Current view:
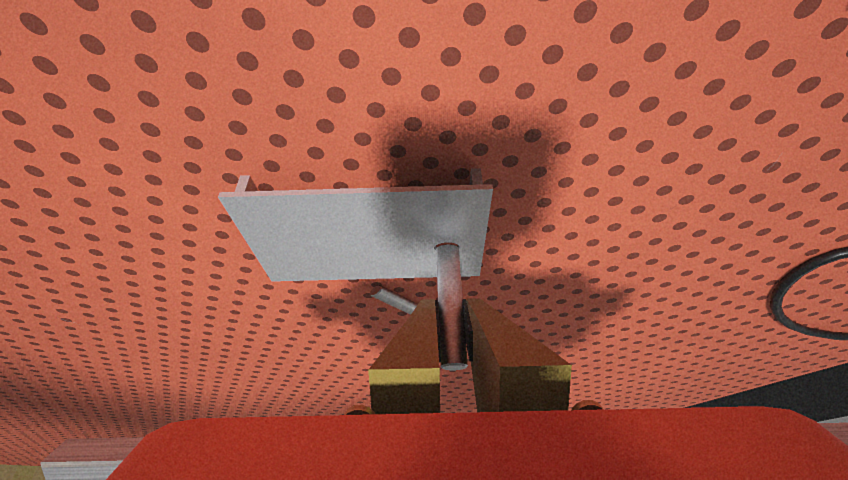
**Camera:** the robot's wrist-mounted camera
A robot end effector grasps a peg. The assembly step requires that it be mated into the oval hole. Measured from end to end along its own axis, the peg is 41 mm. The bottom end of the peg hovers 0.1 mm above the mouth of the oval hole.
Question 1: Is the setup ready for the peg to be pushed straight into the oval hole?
Yes. It's lined up and straight, so guide it straight in.

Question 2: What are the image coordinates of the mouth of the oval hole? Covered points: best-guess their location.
(446, 247)

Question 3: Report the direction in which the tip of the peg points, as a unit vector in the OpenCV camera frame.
[-0.01, -0.81, 0.59]

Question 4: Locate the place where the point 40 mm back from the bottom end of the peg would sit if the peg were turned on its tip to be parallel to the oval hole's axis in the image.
(454, 365)

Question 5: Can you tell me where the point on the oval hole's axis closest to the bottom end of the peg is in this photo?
(446, 248)

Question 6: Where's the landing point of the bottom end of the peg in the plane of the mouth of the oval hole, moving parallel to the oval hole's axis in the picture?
(447, 247)
